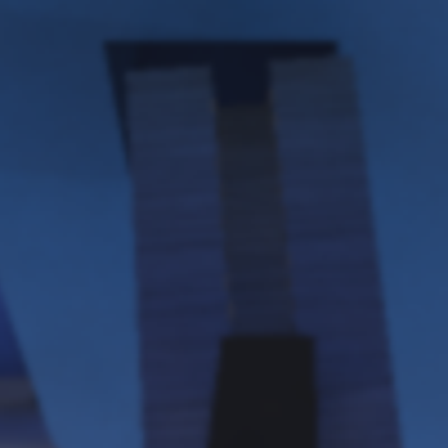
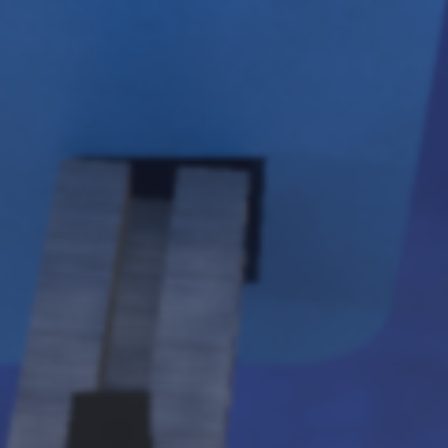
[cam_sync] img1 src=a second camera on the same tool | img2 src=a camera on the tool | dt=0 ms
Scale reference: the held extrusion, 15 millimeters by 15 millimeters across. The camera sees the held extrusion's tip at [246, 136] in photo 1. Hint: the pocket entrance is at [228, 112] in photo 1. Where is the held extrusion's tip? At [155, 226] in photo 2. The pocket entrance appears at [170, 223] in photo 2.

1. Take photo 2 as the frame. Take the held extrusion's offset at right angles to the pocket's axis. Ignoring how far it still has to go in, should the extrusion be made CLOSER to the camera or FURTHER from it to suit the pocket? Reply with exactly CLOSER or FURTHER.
FURTHER

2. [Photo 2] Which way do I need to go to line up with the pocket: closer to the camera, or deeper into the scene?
Deeper into the scene.

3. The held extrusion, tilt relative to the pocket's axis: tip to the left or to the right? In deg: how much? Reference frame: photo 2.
5.6° right

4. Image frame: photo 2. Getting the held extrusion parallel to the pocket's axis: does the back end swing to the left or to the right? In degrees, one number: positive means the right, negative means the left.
5.6

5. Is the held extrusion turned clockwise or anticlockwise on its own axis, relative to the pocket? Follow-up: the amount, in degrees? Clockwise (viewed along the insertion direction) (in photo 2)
0.2° clockwise

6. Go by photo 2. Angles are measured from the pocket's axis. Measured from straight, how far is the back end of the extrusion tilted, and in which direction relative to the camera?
3.1°, away from the camera

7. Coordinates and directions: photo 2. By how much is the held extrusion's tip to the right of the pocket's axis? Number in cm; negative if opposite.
-0.12

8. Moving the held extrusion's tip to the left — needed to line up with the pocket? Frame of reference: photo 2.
no

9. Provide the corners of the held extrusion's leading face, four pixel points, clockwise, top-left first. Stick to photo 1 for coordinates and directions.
[126, 72], [352, 55], [353, 194], [149, 210]

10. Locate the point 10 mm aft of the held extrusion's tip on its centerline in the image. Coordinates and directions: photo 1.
[256, 253]

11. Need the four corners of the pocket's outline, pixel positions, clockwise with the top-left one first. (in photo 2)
[72, 156], [266, 156], [258, 283], [84, 283]

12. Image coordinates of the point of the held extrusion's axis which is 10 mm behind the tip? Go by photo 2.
[142, 323]

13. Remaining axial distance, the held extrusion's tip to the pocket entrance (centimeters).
0.13 cm

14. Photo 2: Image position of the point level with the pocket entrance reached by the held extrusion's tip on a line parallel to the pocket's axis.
[155, 214]

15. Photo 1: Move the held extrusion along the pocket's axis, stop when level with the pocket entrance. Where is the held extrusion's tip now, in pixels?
[246, 121]

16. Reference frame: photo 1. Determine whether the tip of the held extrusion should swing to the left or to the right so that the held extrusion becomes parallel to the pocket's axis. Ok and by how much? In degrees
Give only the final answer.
5.4° right

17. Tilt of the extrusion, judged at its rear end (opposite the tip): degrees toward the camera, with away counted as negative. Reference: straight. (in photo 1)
3.4°

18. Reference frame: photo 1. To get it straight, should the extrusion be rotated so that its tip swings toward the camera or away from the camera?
Toward the camera
